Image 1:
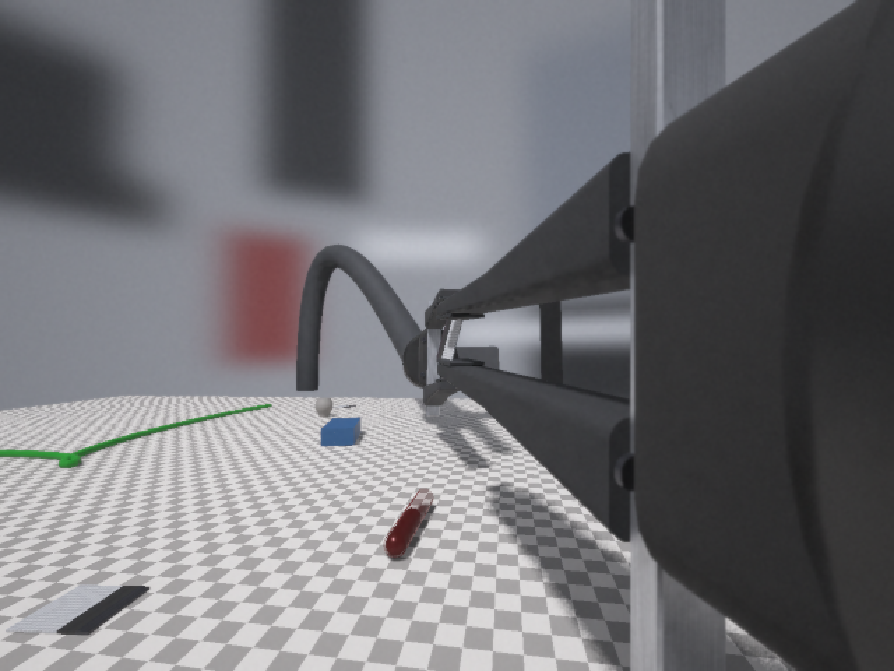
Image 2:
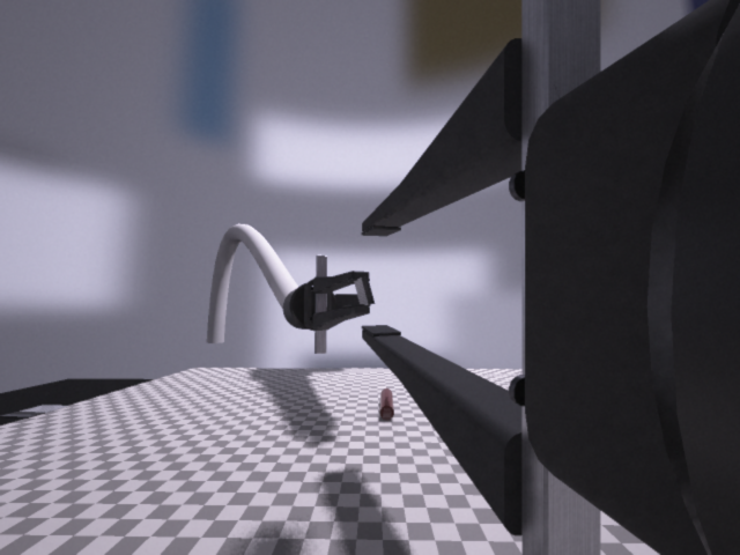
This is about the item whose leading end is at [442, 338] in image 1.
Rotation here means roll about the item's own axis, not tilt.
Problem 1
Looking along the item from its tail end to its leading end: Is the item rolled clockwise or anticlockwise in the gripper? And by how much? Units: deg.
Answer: clockwise, 16°
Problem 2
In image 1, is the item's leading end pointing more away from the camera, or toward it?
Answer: away
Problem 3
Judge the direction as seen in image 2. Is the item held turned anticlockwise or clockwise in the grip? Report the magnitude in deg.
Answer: anticlockwise, 16°
